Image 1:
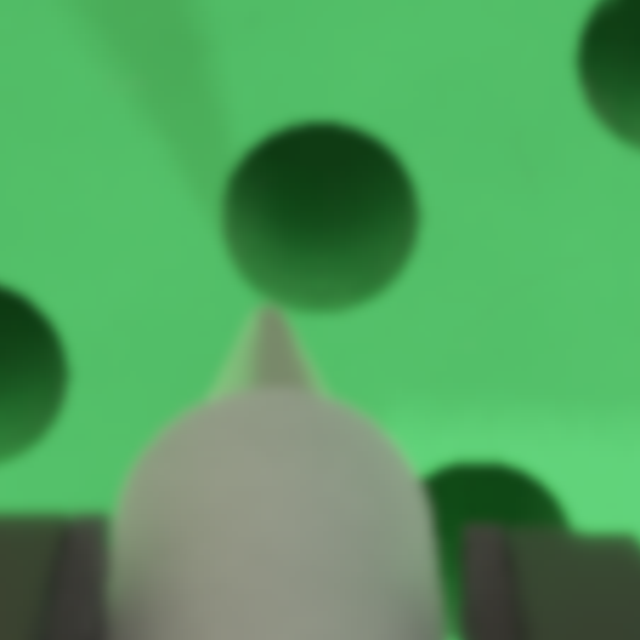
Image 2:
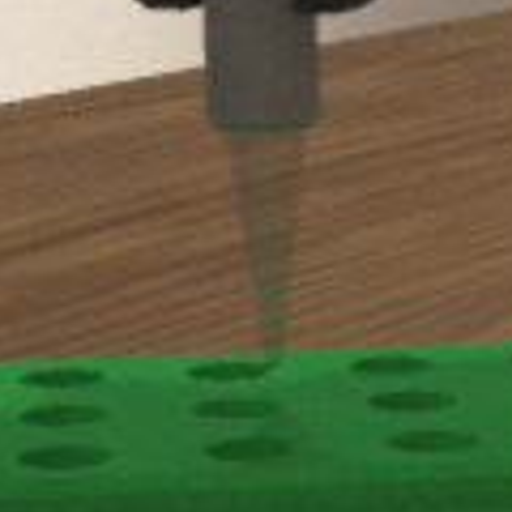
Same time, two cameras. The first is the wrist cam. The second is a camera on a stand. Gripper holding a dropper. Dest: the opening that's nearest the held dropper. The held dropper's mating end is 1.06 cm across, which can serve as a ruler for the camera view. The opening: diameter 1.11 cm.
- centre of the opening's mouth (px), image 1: (320, 218)
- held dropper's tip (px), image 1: (267, 324)
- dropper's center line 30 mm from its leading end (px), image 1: (272, 535)
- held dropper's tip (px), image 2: (272, 364)
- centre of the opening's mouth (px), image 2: (238, 408)
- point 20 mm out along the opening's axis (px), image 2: (235, 245)
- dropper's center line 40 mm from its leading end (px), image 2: (260, 40)
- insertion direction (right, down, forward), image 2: [0.02, 1.00, 0.00]
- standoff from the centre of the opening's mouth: 5 mm
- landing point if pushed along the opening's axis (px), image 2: (273, 401)
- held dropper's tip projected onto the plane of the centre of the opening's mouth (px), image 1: (268, 298)
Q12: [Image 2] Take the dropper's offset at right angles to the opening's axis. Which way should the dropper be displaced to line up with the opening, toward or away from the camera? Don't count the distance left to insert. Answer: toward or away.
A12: toward
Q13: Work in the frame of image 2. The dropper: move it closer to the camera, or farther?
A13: Closer
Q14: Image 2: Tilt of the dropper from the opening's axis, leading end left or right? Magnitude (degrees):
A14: right, 1 degree
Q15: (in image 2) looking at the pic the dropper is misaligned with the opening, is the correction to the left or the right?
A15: to the left
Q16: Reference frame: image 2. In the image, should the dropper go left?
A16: Yes
